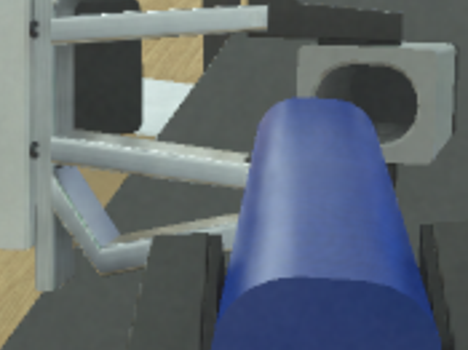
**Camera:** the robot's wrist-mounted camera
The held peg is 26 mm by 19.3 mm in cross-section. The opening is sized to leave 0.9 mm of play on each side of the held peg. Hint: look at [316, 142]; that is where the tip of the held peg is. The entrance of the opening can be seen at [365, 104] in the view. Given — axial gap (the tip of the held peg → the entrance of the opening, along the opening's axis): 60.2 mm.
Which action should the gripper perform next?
Swing the held peg's back end 12 degrees left and 5 degrees up in the image, pivoting on its tip. Turn it 3 degrees counterclockwise, as seen from its back end. Shift the held peg 1.3 mm right and 3.6 mm up in the image. Then push it straight in.
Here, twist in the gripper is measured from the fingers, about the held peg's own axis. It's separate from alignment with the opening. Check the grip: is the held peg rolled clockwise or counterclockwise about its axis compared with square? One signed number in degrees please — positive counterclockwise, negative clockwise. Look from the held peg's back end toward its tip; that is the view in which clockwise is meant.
-6
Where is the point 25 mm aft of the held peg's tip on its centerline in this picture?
[317, 168]
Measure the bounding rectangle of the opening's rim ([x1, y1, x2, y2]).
[314, 64, 416, 144]
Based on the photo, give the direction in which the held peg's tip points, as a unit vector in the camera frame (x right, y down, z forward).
[0.02, -0.21, 0.98]
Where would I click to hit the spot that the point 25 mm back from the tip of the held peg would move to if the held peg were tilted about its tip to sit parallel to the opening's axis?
[291, 156]
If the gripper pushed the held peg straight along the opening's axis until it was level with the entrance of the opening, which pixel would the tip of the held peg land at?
[360, 118]
